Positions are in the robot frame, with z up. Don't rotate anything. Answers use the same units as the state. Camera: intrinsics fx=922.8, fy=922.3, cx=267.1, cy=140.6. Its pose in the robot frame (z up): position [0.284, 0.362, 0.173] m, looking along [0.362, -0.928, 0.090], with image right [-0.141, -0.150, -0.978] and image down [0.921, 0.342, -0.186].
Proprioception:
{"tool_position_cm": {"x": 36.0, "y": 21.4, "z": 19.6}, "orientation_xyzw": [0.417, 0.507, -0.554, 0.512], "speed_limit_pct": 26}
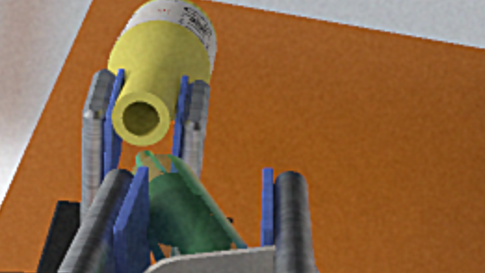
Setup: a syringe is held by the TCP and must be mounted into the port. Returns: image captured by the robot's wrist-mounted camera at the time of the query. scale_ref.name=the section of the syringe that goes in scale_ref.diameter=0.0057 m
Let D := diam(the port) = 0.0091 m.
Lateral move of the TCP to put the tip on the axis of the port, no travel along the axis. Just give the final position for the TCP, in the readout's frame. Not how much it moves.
{"x": 35.6, "y": 21.5, "z": 19.9}

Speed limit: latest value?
26%
